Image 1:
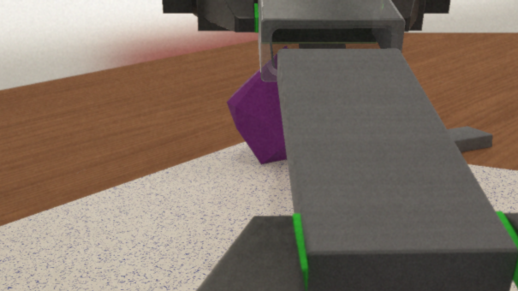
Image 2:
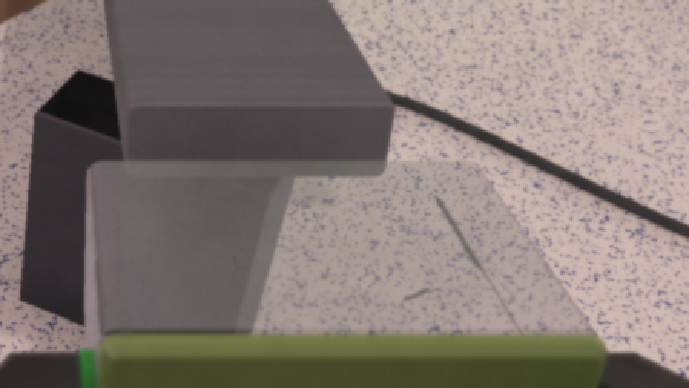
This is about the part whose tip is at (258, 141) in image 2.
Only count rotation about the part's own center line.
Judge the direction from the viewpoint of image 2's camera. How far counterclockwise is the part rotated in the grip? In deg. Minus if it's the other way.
0
